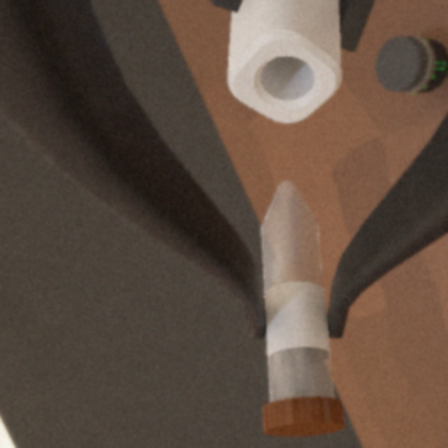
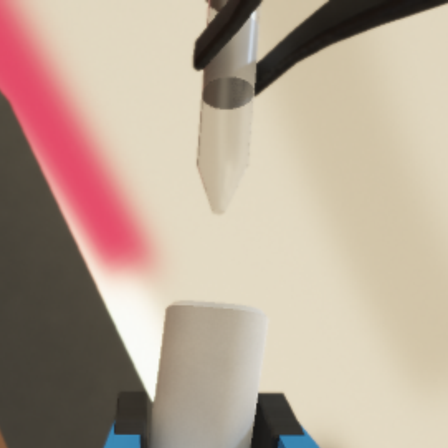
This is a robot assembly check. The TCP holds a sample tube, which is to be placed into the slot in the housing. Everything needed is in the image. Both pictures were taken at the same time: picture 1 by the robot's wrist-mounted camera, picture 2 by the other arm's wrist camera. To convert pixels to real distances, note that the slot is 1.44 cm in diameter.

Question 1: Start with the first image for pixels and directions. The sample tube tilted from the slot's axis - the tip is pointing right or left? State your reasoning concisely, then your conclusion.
Tip at (286, 184)
50 mm back along its center line: (300, 372)
If it were straight, that would be at (285, 372)
The difference has a component of 15.2 px right
At about 4.51 px/mm, that's 15.2 / 4.51 = 3.4 mm
Its rear end leans asin(3.4 / 50) = 4° that way, so its tip points left
Final answer: left

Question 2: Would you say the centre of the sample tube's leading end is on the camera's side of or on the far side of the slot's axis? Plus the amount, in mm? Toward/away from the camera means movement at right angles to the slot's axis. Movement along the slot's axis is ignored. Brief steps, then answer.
The first image: tip at (286, 184), slot at (287, 84)
The second image: tip at (218, 212), slot at (216, 311)
Let g be the gap along the axis, d the offset away from the first image's camera, and s the offset to the right in the first image
s ≈ 0.0 mm
In the first image it looks 23.2 mm out along the axis: 0.69 g + 0.73 d = 23.2
In the second image it looks 26.1 mm out along the axis: 0.98 g - 0.15 d + 0.09 s = 26.1
Solving: g = 27.5 mm, d = 5.8 mm
Final answer: far side, 5.8 mm
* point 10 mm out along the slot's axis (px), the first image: (287, 113)
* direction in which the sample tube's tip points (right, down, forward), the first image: [-0.07, -0.94, 0.34]
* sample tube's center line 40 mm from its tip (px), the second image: (230, 58)
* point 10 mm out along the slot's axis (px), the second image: (222, 273)
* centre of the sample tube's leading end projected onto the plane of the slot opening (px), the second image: (204, 313)
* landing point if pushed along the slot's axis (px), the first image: (287, 101)

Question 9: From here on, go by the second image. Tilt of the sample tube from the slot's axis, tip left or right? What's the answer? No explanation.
right

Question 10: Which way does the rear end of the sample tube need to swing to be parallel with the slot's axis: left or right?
right
